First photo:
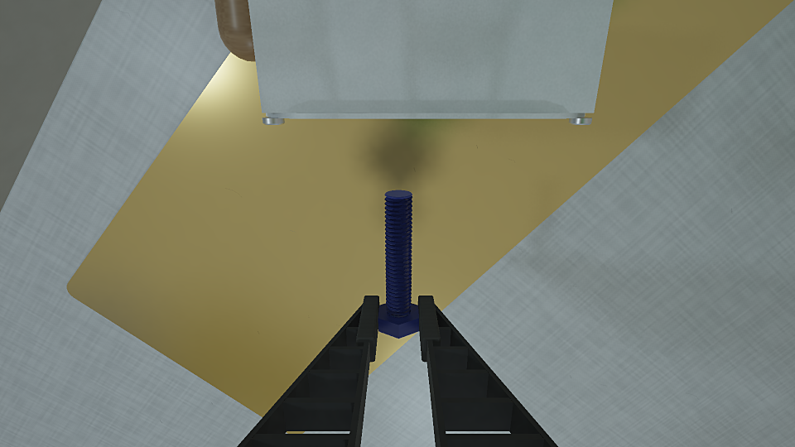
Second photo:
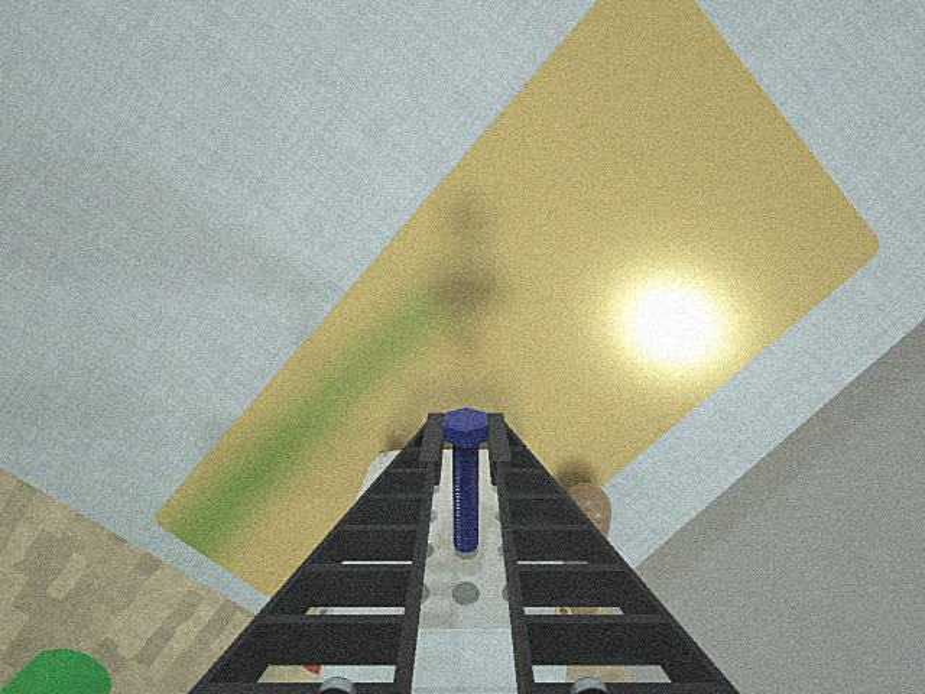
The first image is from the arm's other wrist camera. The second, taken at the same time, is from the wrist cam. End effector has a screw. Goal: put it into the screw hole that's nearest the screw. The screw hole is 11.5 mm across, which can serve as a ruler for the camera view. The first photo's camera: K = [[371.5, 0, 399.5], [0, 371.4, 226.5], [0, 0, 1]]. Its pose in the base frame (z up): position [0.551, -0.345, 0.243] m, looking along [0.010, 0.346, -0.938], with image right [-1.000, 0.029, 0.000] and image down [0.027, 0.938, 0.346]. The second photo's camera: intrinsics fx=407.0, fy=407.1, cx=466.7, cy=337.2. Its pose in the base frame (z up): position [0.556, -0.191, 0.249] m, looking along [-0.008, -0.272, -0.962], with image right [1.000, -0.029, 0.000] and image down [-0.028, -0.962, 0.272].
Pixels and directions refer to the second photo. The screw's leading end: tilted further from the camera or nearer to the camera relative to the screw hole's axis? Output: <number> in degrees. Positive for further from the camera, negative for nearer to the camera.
0
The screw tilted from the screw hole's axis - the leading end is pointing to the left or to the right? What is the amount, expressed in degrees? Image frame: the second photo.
0°
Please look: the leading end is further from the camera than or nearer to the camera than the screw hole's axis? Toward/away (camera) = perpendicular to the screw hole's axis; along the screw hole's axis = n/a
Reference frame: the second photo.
nearer
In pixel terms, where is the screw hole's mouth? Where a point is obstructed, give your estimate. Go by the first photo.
[398, 115]
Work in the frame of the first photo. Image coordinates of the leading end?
[398, 193]
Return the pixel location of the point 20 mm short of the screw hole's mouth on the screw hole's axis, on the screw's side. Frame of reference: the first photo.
[398, 175]
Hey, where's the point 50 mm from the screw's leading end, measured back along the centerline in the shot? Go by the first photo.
[398, 316]
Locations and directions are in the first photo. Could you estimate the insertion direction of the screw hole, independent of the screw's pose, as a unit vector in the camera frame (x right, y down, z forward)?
[0.00, -0.94, -0.35]
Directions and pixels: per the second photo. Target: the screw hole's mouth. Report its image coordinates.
[465, 591]
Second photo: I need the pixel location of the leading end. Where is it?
[465, 544]
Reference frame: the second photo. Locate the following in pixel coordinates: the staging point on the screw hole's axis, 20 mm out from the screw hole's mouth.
[465, 551]
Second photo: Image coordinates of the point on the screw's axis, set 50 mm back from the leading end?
[465, 428]
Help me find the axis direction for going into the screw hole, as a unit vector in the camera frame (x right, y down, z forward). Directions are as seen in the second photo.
[0.00, 0.96, 0.27]
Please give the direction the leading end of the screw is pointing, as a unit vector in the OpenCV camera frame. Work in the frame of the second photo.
[0.00, 0.96, 0.27]
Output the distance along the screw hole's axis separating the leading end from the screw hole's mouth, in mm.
25.8 mm
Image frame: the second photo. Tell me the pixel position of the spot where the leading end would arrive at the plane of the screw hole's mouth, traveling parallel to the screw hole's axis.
[465, 596]
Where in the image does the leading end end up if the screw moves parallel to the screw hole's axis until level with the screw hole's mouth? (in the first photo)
[398, 115]
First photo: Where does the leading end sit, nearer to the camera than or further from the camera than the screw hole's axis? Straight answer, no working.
nearer
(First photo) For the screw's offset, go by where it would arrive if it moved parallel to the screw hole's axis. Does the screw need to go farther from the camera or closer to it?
Farther from the camera, by 2.4 mm.
